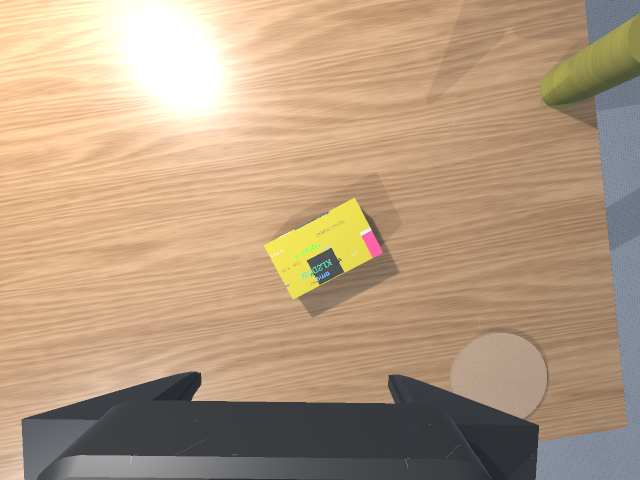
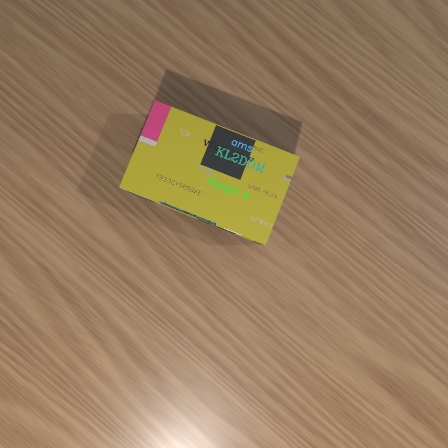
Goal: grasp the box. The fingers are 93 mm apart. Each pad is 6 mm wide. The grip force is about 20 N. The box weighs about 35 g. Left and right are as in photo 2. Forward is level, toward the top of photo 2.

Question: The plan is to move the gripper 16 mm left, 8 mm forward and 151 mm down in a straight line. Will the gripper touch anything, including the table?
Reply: No.
